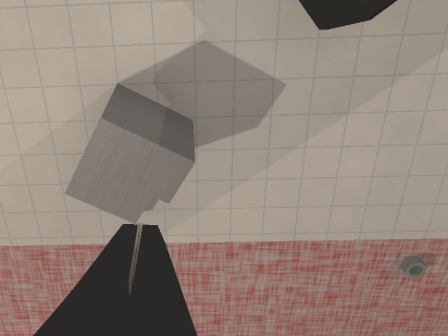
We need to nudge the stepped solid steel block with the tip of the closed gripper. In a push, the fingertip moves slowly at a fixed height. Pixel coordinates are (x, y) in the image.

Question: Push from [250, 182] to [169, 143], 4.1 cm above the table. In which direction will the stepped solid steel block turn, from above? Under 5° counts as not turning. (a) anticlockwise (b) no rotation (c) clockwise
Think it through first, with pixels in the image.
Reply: In the image, it goes mostly left.
The center of mass is at [134, 151]. Projected to the push's height, it's at [130, 164].
The push's line passes above the center of mass.
Pushing left, above the center of mass, turns it counterclockwise.
Answer: a
